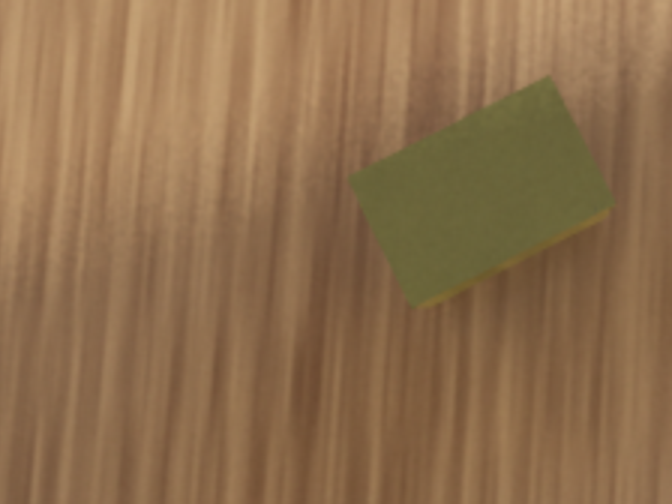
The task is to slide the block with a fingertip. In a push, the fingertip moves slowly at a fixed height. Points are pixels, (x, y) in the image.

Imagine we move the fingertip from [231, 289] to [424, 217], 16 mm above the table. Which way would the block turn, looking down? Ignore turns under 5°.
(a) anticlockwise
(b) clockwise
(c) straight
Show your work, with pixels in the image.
In the image, it goes mostly right.
The center of mass is at [485, 199].
The push's line passes through the center of mass.
Pushing right, through the center of mass, slides it with almost no turn.
Answer: c
